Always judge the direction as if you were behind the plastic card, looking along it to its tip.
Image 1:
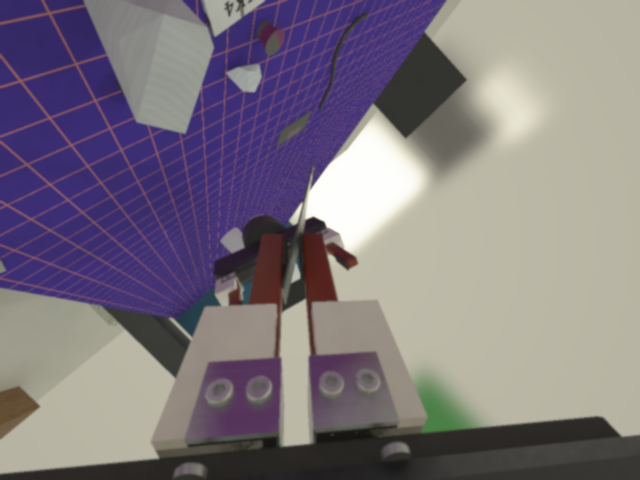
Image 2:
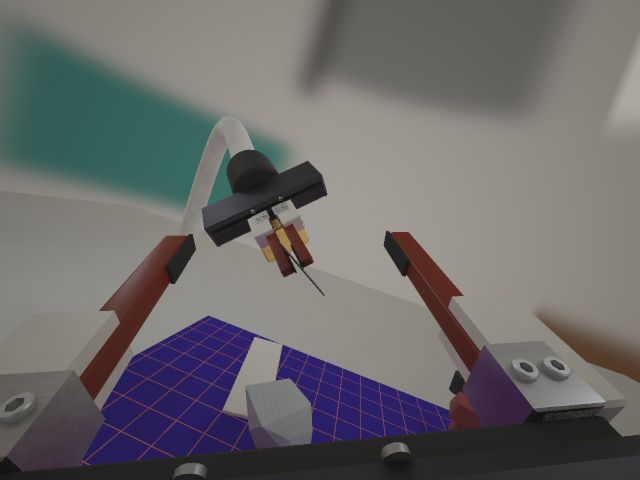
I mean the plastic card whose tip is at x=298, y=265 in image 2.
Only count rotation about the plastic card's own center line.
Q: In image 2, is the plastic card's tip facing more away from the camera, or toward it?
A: toward
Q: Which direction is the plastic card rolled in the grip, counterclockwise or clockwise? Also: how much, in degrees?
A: clockwise, 14°
